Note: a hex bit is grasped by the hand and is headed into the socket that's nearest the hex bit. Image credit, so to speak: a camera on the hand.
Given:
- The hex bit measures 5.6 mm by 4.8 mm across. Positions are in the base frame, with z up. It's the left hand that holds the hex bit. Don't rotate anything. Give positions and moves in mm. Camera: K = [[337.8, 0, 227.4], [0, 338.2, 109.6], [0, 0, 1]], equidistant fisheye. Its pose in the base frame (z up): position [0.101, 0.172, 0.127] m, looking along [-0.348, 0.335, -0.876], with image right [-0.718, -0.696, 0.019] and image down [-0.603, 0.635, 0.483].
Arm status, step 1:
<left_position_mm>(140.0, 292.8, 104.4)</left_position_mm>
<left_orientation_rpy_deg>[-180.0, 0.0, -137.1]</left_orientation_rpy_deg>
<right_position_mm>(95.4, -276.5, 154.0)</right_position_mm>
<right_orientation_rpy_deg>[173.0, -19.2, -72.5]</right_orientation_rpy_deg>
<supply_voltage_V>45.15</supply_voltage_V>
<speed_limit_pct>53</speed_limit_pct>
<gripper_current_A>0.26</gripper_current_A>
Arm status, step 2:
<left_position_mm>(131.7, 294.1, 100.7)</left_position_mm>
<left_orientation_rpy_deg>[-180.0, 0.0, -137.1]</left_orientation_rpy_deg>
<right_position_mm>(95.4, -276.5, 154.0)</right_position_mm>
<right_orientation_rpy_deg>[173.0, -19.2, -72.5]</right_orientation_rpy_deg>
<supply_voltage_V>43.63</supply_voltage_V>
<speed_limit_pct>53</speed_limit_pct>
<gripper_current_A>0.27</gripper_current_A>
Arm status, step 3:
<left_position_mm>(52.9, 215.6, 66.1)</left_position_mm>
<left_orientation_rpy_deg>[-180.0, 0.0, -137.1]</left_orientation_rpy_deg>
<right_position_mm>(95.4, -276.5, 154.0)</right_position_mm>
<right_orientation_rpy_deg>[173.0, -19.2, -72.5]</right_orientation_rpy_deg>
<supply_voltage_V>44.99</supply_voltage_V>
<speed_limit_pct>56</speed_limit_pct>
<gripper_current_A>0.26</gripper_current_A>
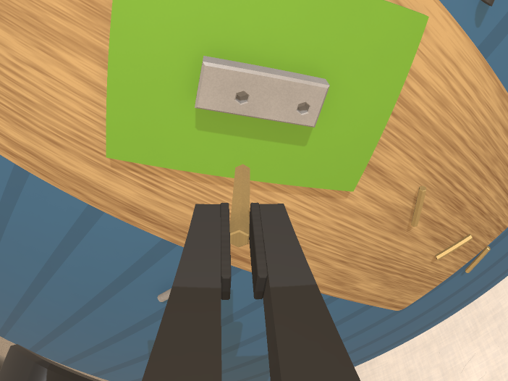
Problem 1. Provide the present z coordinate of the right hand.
154.0
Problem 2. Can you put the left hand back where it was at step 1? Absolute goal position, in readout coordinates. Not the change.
(140.0, 292.8, 104.4)
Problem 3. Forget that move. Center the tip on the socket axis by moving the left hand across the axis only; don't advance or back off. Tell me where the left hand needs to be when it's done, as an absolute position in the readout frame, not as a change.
(56.7, 209.0, 66.1)
